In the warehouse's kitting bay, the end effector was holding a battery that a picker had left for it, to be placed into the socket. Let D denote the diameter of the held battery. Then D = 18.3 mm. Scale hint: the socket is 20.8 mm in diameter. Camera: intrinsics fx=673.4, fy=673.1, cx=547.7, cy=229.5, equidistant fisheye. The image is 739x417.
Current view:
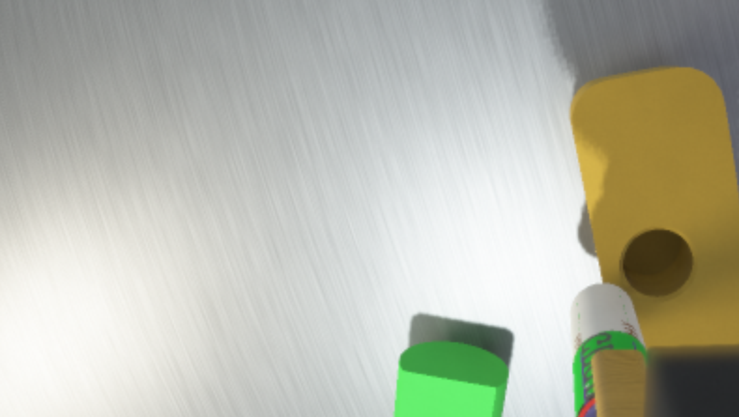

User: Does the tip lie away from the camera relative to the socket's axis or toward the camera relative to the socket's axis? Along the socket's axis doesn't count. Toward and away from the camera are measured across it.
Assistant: Away
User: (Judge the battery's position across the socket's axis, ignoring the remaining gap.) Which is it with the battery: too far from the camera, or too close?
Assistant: Too far from the camera, 6.5 mm.
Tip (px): (601, 312)
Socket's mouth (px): (658, 264)
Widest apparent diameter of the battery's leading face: 64 px
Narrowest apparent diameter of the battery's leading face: 59 px
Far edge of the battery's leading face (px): (610, 340)
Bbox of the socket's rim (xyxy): [623, 230, 693, 298]
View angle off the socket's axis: 19 deg
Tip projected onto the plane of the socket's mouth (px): (600, 305)
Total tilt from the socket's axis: 0 deg
